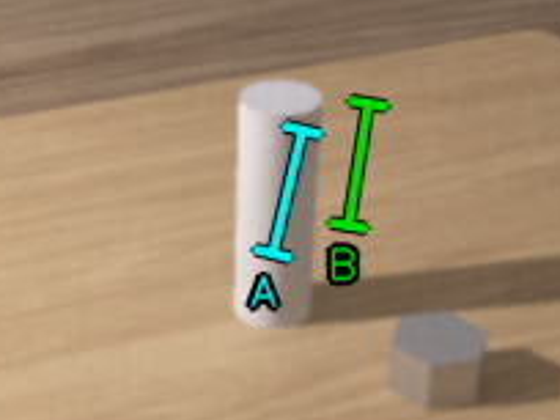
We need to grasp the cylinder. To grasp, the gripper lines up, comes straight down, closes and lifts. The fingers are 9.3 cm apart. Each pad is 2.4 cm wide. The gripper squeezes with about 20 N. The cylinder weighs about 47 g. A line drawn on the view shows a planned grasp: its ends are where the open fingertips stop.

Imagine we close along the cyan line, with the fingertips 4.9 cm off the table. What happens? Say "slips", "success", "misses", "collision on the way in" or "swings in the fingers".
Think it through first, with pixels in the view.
Open fingertips: [272, 253] and [302, 130]
Way in: clear.
The fingers overlap it by 3.6 cm from their tips.
Width at the pads: 2.7 cm
Once gripped, the pads press on it head-on.
Weight: about 47 g
Center of mass: [276, 207], 0.5 cm horizontally from the middle of where it's gripped
The pads can hold that.
Answer: success
